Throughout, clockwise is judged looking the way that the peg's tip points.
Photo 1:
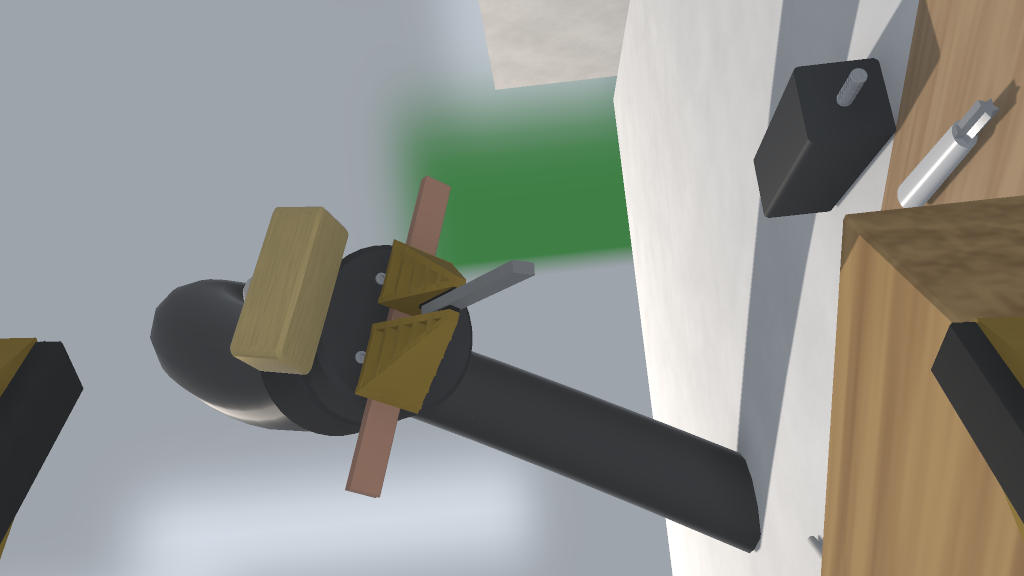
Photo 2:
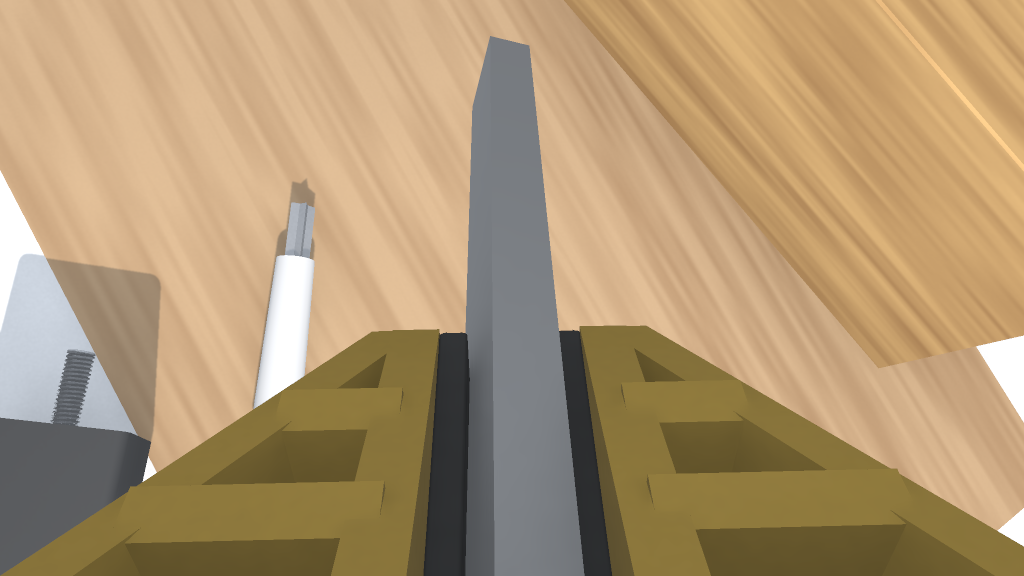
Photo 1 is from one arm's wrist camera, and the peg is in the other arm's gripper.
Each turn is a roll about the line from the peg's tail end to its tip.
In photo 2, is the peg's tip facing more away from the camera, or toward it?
away
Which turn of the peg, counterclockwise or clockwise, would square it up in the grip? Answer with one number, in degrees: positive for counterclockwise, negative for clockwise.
15
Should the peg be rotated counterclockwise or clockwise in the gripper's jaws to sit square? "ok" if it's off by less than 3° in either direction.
counterclockwise
